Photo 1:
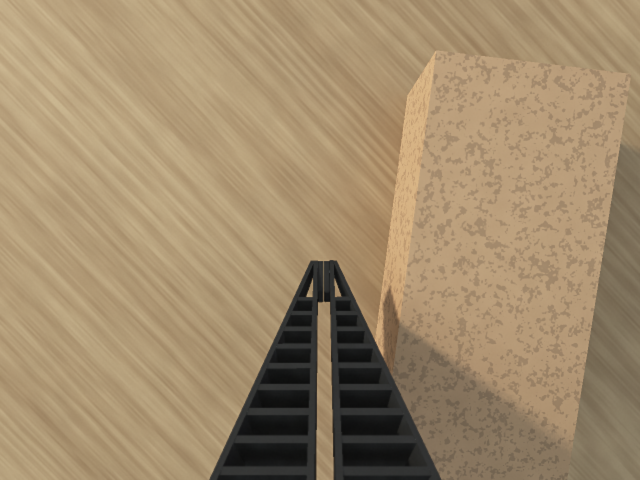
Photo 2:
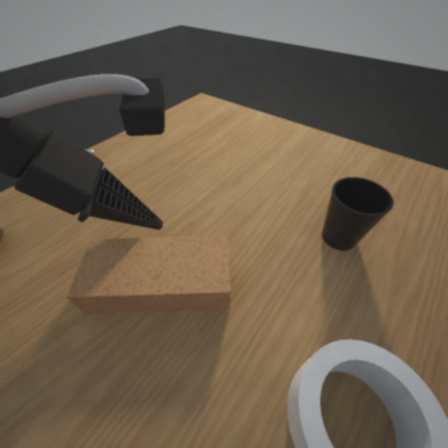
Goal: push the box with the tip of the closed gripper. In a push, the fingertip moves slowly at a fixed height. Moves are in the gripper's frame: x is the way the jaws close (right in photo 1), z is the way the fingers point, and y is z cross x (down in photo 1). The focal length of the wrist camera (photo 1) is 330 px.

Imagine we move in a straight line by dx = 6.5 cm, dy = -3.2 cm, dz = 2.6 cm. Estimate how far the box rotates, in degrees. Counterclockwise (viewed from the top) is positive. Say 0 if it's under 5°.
-24

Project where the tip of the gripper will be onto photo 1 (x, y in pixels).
(473, 170)

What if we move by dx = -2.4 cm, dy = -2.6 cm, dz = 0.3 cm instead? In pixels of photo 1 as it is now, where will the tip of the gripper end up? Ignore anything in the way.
(263, 214)
